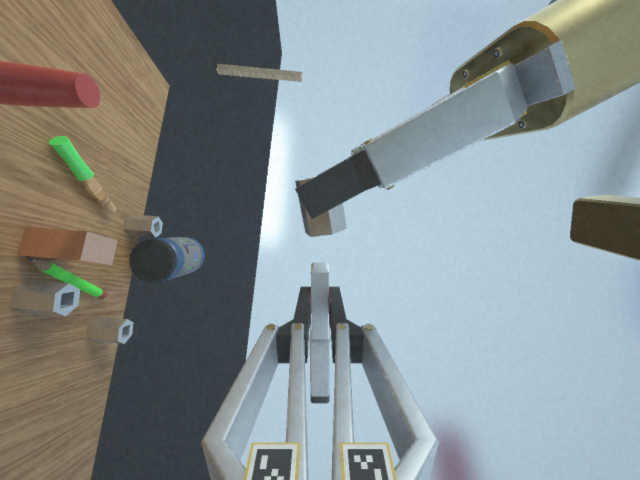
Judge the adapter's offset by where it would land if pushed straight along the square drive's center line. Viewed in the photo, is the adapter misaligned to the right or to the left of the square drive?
Right

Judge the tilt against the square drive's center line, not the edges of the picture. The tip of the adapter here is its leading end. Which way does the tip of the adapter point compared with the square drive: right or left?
Right

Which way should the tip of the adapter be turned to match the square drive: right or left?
Left

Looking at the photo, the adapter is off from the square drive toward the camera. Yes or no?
No

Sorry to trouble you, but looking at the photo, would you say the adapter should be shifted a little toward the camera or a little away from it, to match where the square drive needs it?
toward

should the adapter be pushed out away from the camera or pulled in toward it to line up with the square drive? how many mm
pulled in toward the camera, 5.7 mm

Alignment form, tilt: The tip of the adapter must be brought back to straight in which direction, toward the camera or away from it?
The tip must be brought back 8° away from the camera.

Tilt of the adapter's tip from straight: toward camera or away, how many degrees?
Toward, 8°
